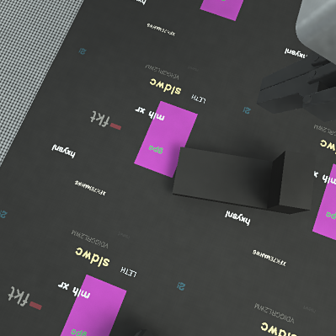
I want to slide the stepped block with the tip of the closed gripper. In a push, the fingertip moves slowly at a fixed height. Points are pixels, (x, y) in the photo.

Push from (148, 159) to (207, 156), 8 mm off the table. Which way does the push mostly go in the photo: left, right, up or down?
right

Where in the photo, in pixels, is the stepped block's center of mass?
(256, 181)

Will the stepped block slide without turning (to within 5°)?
No
